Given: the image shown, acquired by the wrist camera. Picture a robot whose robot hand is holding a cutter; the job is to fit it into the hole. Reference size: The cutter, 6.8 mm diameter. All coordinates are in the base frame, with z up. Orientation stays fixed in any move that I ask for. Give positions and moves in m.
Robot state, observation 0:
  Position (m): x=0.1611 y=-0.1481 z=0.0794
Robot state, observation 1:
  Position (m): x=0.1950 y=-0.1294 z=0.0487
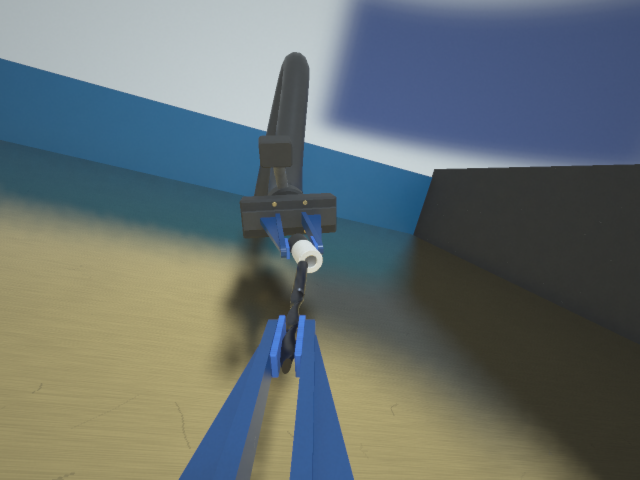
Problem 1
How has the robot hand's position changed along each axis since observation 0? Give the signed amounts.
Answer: x=0.0339 y=0.0187 z=-0.0307

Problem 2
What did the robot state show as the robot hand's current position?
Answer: x=0.1950 y=-0.1294 z=0.0487
